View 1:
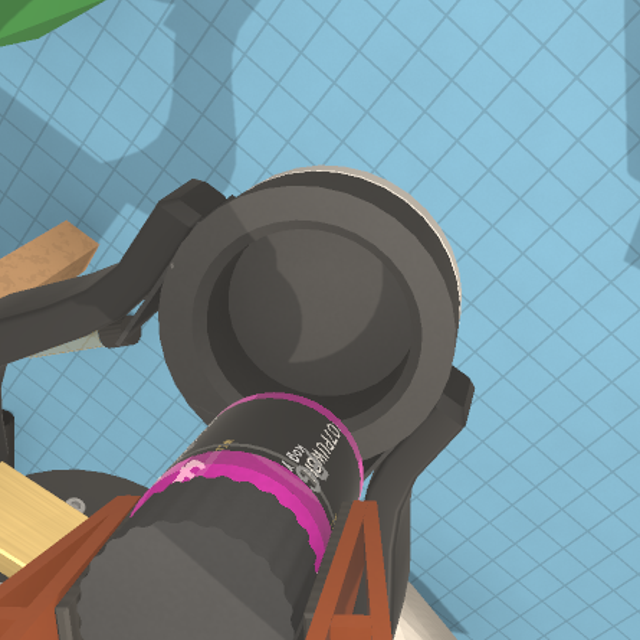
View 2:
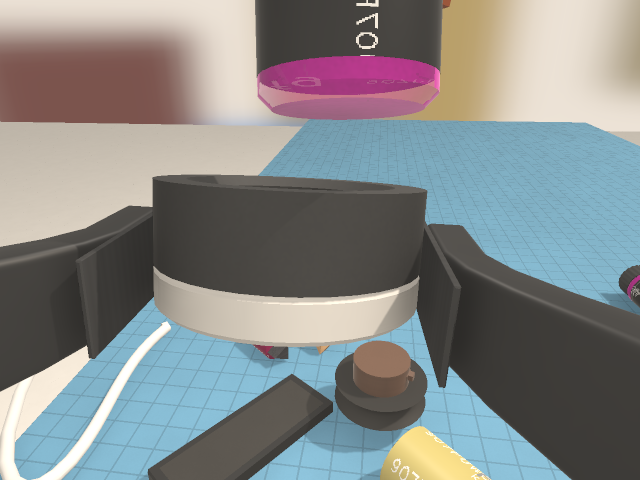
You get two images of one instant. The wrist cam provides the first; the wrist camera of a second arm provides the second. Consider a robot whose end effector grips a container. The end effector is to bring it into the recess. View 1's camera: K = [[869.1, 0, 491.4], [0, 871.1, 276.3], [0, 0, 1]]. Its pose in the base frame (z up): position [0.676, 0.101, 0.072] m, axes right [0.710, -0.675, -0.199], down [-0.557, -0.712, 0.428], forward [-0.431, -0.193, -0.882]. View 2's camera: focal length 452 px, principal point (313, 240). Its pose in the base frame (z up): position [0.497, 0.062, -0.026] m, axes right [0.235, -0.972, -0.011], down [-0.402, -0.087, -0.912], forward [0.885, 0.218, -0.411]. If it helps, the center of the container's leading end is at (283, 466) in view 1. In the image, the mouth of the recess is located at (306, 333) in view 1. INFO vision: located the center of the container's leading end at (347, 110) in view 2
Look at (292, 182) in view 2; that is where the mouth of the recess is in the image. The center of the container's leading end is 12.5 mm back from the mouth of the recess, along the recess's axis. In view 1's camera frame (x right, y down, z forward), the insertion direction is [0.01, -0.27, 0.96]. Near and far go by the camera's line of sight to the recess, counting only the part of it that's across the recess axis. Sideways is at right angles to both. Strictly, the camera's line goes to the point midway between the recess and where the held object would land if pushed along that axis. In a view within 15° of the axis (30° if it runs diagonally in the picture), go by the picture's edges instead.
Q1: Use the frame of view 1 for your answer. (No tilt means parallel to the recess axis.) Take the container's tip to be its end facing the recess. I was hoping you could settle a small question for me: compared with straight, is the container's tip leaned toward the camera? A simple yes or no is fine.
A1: No
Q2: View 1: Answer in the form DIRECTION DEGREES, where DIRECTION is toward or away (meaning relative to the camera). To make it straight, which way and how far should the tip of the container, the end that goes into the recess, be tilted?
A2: toward 2
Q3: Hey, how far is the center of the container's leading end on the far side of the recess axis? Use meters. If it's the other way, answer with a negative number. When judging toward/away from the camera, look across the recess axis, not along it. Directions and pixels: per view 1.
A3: 0.0179
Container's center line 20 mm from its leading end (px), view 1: (246, 525)
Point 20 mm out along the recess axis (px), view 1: (278, 376)
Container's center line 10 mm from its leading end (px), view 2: (347, 43)
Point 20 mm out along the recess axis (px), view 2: (296, 77)
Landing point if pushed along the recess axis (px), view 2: (342, 190)
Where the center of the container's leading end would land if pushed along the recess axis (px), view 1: (300, 433)
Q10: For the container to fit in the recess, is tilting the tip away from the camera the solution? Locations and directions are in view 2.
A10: Yes
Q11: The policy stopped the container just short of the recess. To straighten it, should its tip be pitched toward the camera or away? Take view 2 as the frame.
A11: Its tip should be pitched away from the camera.
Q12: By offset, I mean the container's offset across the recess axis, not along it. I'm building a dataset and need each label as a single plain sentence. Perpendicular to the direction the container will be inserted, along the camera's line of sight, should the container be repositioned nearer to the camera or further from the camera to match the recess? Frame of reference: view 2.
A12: It should be repositioned further from the camera.
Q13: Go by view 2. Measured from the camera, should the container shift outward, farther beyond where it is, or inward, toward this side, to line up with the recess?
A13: Outward
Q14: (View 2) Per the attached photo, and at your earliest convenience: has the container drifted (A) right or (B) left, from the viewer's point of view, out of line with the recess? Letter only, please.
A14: A
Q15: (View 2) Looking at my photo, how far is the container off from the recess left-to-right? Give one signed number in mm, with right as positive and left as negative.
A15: +9.1 mm
